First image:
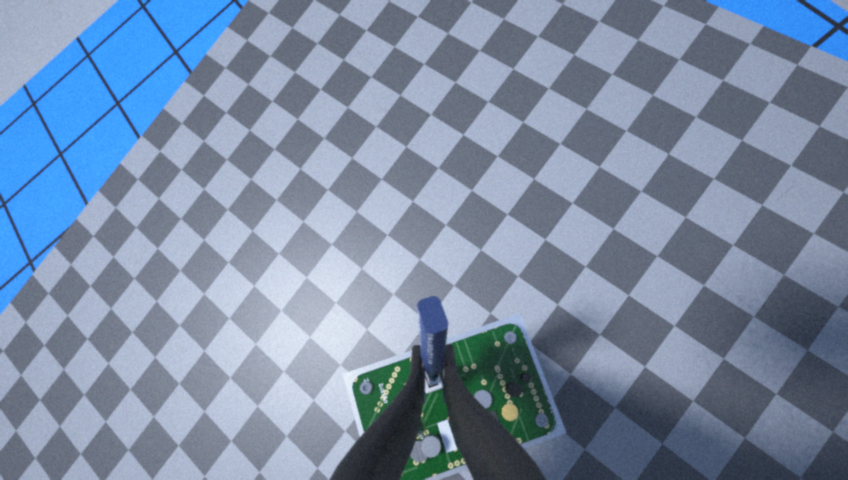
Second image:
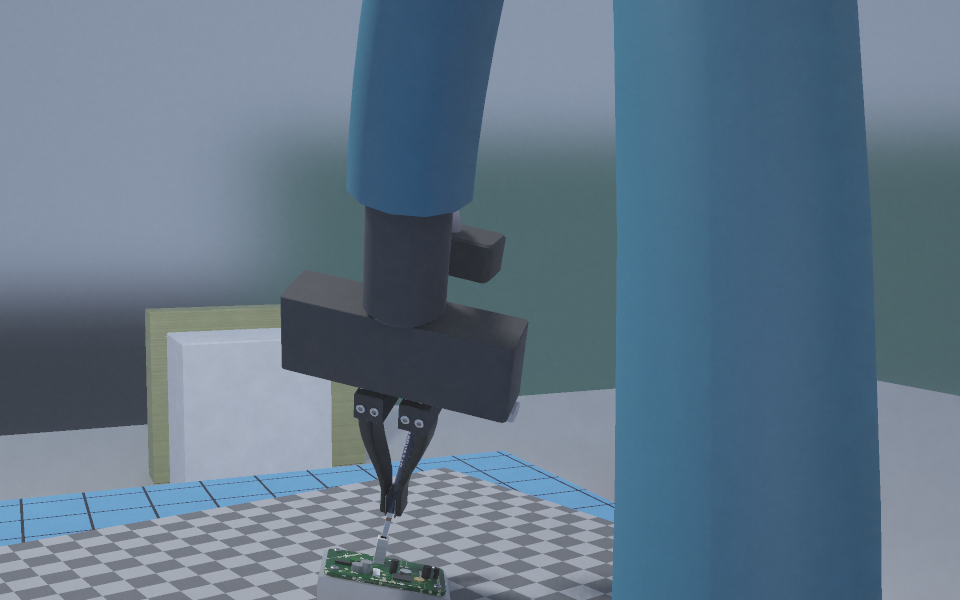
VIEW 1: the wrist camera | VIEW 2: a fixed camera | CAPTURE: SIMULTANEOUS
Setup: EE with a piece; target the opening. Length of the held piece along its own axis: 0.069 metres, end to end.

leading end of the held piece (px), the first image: (431, 379)
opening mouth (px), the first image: (431, 379)
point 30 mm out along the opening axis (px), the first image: (431, 384)
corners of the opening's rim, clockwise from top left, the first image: (424, 374), (434, 371), (438, 385), (428, 388)
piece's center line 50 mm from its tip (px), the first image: (432, 339)
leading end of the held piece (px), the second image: (384, 536)
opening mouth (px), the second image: (383, 537)
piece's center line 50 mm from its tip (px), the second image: (407, 453)
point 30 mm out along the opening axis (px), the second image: (393, 488)
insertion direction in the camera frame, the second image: [-0.21, 0.98, 0.06]
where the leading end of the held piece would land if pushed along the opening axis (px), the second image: (383, 537)
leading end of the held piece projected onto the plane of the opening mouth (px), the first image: (431, 379)
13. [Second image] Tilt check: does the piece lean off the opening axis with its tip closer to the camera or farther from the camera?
closer
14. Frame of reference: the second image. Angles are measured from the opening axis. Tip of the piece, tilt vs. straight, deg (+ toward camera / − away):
12.6°
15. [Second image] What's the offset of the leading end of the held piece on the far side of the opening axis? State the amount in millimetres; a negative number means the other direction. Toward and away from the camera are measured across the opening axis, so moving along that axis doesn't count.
0.3
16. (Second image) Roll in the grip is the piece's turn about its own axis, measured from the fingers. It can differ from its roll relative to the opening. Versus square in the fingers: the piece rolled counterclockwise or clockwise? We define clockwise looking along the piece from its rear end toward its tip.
counterclockwise
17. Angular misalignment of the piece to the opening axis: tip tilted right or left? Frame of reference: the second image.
left
